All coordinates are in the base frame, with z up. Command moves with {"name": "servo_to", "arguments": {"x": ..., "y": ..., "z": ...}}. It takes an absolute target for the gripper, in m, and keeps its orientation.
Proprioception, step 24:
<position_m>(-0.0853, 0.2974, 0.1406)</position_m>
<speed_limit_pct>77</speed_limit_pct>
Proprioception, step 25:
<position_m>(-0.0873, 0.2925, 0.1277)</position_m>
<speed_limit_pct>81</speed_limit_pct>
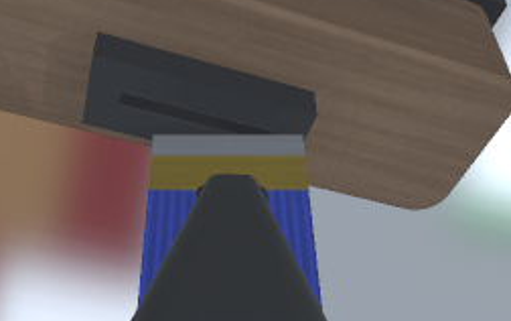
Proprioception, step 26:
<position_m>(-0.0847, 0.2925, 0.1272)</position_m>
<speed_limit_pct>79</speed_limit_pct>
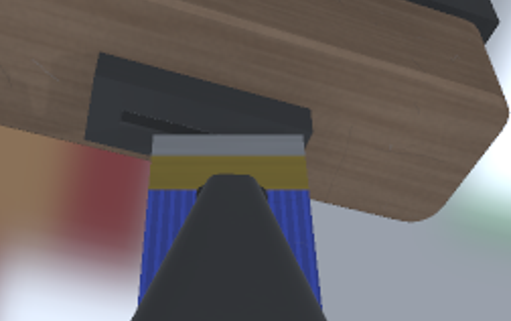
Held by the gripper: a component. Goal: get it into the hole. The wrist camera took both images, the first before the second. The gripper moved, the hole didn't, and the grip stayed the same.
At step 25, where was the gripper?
(-0.0873, 0.2925, 0.1277)

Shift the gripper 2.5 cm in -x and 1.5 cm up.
{"name": "servo_to", "arguments": {"x": -0.1097, "y": 0.2925, "z": 0.1422}}
